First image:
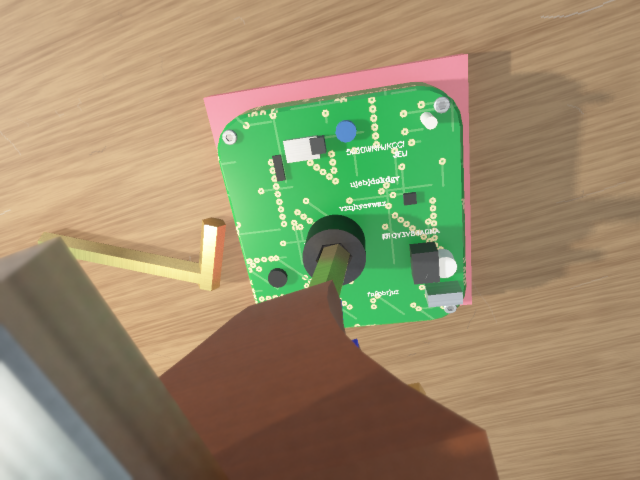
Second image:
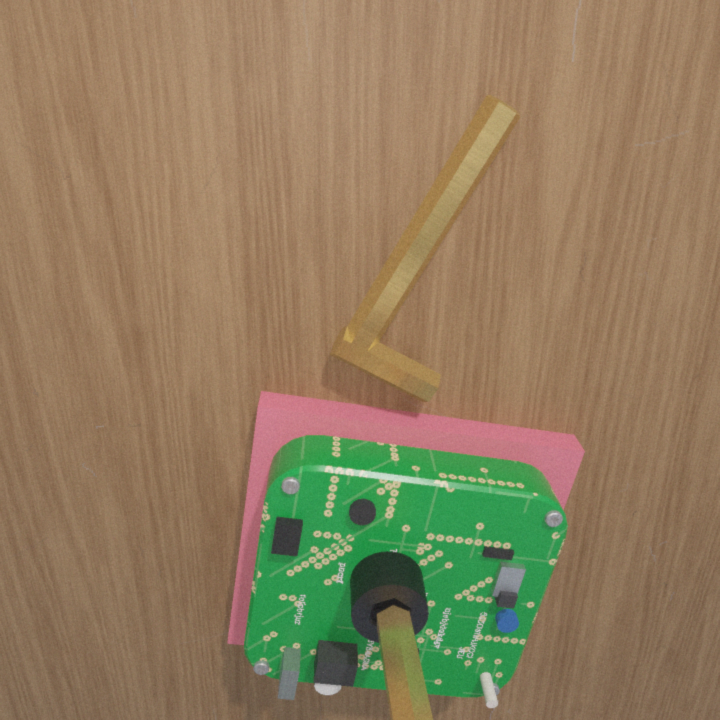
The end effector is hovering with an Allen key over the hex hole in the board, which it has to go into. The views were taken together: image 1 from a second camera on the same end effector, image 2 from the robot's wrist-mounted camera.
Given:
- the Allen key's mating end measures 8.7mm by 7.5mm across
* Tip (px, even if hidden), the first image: x=335, y=256
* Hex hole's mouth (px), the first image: x=334, y=258
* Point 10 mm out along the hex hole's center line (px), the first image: x=332, y=275
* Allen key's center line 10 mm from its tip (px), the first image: x=330, y=272
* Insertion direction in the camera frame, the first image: [0.07, -0.43, 0.90]
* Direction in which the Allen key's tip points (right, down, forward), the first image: [0.16, -0.41, 0.90]
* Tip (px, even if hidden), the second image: x=392, y=618
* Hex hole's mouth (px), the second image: x=390, y=615
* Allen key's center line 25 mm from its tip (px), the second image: x=409, y=708
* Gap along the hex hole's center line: 0.5 mm
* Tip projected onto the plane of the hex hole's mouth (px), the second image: x=392, y=617
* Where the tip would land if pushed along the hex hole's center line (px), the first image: x=335, y=256
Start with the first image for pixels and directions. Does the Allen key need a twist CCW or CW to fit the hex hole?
It needs an 11° twist CW.
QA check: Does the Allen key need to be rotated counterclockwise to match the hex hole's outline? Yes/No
No
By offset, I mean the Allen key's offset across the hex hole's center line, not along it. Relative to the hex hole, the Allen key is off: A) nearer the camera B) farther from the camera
A
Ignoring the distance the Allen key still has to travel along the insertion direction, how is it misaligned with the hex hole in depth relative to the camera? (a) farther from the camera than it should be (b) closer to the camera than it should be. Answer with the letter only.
b
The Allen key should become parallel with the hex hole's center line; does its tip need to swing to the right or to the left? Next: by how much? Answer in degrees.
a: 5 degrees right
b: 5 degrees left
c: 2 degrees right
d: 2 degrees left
b
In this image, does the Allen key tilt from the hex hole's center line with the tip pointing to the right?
Yes
